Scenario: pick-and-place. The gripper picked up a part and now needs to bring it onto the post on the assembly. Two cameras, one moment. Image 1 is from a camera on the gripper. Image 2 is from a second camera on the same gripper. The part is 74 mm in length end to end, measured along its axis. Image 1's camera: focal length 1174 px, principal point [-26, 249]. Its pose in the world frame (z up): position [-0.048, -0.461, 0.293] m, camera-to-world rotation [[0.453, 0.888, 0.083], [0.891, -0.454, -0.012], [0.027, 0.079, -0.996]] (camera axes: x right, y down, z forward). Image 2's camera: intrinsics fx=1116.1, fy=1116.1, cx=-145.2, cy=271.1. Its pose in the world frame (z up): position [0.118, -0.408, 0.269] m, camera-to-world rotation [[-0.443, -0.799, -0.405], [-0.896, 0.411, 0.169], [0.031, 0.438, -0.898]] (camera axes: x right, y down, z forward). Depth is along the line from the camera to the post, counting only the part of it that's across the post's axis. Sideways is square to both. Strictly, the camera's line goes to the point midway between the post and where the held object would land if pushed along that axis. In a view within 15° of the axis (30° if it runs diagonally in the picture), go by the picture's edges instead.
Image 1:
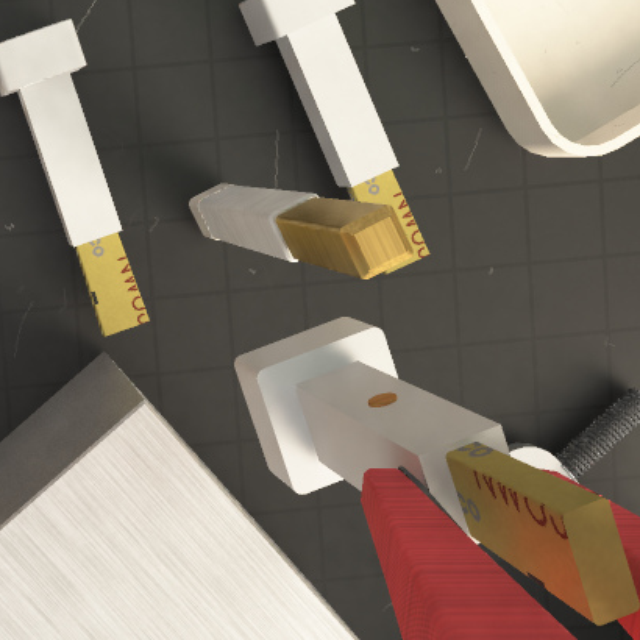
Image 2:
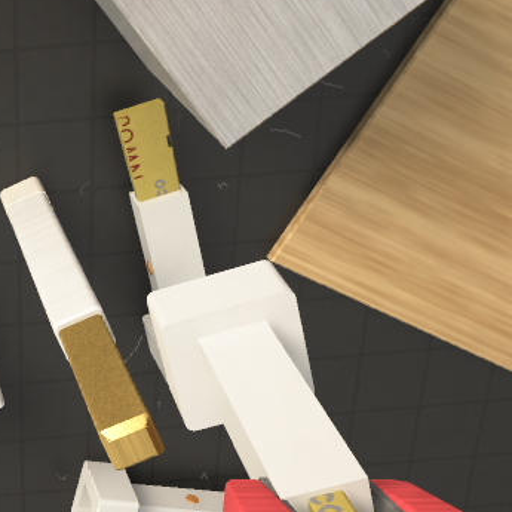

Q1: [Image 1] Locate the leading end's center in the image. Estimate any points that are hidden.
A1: [310, 395]

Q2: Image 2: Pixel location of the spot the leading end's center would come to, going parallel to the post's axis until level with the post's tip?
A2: [217, 325]

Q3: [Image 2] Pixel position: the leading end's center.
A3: [219, 328]

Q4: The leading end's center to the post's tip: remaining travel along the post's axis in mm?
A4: 0.9 mm

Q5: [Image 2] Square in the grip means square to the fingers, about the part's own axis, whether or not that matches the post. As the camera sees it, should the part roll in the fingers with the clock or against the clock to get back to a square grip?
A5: with the clock

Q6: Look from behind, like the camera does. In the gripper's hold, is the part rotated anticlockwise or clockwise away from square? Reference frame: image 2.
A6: It's rotated anticlockwise by 20.4 degrees.

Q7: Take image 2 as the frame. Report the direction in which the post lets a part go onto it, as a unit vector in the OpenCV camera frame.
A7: [-0.03, -0.44, 0.90]

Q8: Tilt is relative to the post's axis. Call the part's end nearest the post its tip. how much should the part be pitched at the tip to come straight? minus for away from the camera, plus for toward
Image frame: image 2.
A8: +2.2°

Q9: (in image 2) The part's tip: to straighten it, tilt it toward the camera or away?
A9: Toward, by 2.2°.

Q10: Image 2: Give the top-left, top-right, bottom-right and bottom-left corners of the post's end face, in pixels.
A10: [107, 440], [146, 424], [160, 454], [122, 470]

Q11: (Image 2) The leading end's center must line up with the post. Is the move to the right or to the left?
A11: left

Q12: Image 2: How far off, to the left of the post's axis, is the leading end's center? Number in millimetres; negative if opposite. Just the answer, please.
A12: -21.5

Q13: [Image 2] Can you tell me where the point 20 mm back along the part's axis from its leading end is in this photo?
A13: [256, 393]

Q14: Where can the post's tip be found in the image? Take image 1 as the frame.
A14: [380, 243]

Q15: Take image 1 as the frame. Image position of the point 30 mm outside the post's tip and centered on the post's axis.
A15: [465, 260]

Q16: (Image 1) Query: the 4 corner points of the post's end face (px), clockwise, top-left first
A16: [350, 233], [390, 212], [410, 252], [369, 273]

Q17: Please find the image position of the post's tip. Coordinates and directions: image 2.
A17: [134, 447]

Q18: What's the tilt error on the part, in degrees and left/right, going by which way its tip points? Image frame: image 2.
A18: 2.6° right

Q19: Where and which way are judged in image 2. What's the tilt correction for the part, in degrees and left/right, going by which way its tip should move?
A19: 2.6° left

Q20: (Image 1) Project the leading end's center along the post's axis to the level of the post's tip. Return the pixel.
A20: [308, 393]

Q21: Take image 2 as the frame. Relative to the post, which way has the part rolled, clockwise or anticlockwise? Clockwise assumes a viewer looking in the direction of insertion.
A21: clockwise

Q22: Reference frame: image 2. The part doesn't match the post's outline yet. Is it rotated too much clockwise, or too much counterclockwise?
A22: It's rotated too much clockwise.

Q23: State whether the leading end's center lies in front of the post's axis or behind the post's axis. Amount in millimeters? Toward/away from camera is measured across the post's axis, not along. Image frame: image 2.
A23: in front, 14.8 mm

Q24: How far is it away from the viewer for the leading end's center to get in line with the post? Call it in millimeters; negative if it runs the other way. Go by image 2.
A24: 14.8

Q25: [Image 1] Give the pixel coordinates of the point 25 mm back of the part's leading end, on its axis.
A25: [378, 434]

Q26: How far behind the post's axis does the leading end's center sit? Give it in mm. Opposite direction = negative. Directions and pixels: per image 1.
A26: -1.1
